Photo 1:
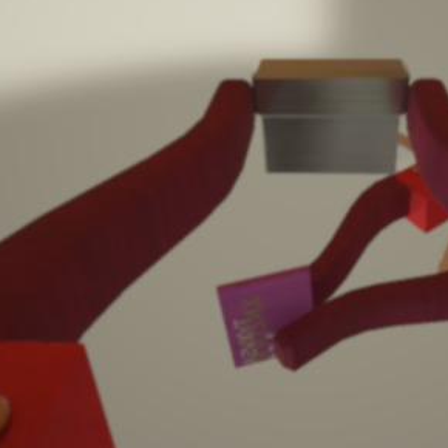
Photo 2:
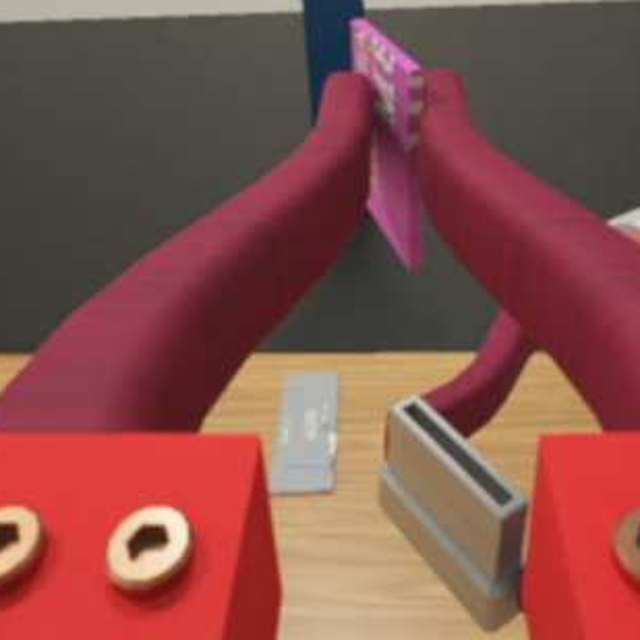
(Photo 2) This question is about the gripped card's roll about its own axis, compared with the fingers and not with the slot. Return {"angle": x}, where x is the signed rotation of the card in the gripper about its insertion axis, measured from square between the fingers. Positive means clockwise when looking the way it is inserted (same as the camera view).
{"angle": -20}

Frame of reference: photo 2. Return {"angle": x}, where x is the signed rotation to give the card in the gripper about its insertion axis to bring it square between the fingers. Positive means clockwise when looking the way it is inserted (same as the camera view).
{"angle": 20}

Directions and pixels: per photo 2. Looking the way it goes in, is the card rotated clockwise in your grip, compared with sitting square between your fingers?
No

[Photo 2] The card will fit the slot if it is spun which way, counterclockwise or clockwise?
counterclockwise

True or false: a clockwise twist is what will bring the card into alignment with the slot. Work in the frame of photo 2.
False

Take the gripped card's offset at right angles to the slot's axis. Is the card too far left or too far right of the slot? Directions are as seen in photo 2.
left

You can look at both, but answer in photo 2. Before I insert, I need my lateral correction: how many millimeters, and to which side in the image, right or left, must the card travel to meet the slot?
12.9 mm, right

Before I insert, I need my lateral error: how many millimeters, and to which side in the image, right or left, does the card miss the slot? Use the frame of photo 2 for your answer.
12.9 mm, left

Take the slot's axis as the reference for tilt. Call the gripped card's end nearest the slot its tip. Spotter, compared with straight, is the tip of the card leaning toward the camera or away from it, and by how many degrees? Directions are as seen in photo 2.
Away from the camera, 6°

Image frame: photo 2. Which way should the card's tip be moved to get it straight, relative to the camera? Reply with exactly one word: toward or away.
toward

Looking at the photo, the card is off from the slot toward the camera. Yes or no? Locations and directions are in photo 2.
No

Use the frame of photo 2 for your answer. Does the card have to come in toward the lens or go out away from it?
in

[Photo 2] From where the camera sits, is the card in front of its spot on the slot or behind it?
behind

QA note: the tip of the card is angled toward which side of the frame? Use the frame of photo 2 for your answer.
Right

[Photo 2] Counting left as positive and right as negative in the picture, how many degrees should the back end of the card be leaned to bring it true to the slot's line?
-2°

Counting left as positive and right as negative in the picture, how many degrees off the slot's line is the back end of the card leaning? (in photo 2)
2°
